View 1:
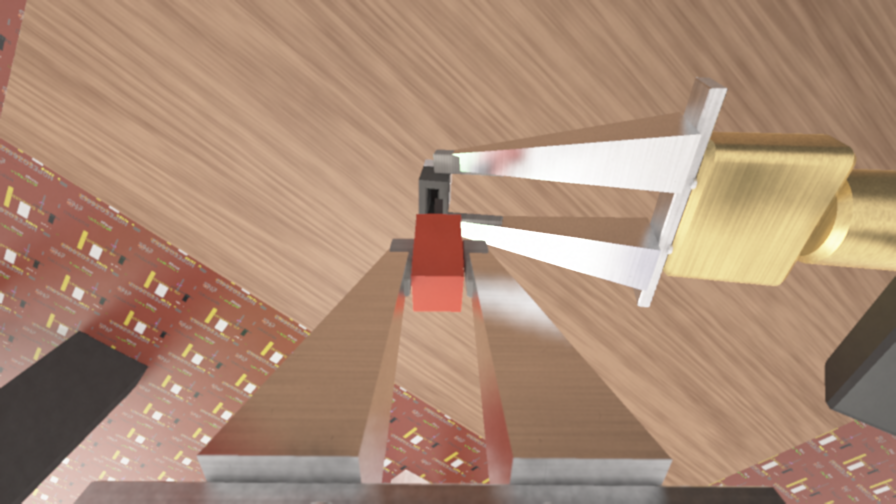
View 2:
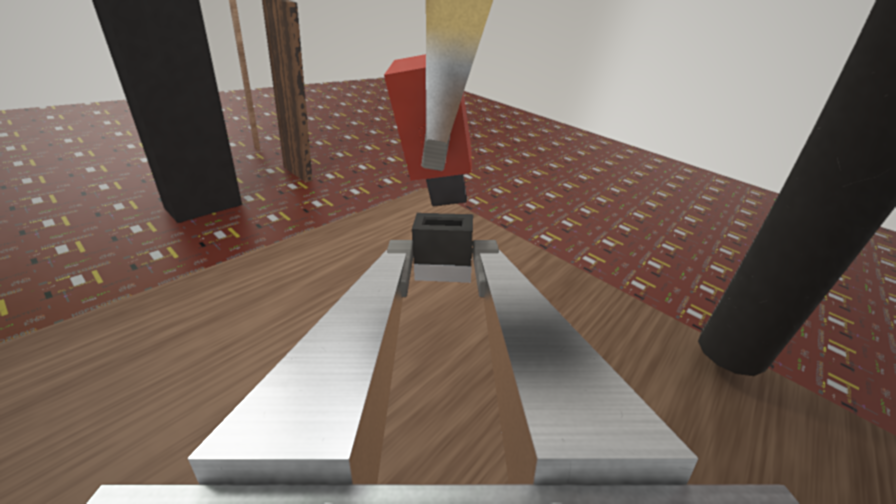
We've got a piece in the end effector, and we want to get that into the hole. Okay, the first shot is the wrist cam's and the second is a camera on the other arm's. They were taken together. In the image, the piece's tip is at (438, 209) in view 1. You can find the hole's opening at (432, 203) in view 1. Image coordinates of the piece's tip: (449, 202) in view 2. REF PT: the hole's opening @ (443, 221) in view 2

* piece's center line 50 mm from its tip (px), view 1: (437, 291)
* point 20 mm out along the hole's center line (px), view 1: (427, 224)
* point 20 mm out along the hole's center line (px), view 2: (442, 176)
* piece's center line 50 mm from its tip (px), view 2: (423, 67)
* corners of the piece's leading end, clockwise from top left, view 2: (433, 202), (466, 198), (466, 202), (432, 206)
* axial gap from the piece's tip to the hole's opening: 10.9 mm
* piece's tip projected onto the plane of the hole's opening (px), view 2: (449, 226)
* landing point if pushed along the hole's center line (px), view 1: (441, 199)
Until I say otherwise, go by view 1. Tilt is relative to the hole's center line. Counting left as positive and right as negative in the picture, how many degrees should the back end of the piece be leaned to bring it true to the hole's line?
8°
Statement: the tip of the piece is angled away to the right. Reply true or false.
false
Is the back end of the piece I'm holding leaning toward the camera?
No.
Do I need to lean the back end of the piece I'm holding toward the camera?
Yes.
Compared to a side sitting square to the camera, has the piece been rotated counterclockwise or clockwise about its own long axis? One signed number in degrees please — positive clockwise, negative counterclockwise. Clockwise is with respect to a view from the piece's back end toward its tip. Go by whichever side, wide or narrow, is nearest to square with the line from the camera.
0
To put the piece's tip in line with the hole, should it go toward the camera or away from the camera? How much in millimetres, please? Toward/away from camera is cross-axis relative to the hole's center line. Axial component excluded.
away, 3.7 mm
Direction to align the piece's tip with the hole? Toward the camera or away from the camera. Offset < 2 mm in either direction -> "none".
away
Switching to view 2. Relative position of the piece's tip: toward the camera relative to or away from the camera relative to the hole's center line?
toward
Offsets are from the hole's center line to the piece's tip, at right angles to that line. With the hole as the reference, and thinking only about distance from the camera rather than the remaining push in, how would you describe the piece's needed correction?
Further from the camera
